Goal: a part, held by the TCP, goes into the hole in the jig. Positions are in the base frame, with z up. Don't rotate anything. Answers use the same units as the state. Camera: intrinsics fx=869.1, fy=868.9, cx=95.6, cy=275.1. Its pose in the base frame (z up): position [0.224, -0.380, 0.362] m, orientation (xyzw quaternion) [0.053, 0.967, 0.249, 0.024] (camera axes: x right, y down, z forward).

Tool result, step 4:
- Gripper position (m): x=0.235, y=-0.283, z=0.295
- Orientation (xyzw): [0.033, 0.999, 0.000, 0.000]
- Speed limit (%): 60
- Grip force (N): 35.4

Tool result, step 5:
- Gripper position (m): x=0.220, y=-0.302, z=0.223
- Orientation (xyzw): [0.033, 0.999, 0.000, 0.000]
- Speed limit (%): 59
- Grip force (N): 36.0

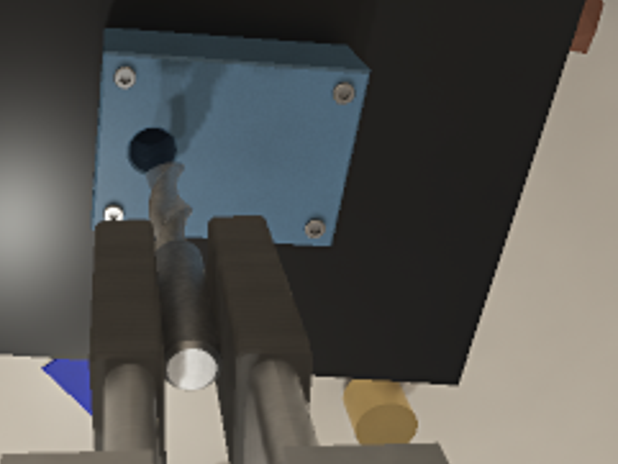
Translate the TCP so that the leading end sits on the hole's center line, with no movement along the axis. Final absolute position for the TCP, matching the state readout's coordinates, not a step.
x=0.223, y=-0.305, z=0.223
